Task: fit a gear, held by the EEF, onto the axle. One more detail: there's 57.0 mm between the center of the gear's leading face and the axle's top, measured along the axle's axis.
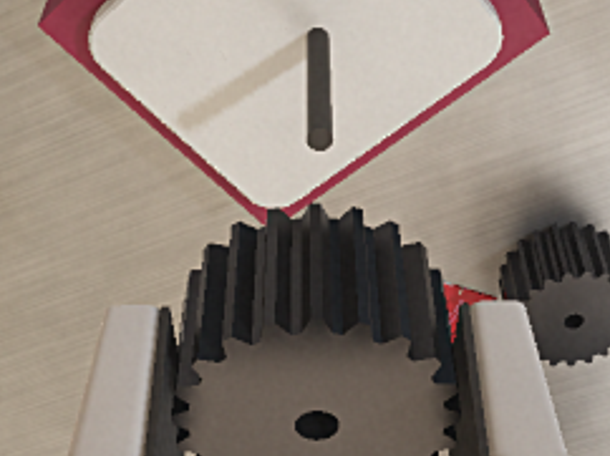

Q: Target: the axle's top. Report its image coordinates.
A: (319, 139)
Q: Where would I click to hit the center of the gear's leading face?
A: (315, 309)
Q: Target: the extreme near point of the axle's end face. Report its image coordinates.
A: (319, 128)
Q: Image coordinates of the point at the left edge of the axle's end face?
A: (306, 140)
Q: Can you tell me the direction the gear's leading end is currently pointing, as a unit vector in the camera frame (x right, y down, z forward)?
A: [-0.02, -0.73, 0.69]
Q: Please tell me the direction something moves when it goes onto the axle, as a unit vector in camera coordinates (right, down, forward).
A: [-0.02, -0.73, 0.68]
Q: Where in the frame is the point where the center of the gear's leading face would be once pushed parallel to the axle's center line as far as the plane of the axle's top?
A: (312, 95)
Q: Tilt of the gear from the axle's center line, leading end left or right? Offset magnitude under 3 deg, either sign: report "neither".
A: neither
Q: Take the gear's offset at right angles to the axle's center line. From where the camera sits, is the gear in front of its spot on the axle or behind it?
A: in front
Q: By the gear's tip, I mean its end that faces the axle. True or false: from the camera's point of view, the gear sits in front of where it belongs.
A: True
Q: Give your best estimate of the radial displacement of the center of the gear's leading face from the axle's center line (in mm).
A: 9.4
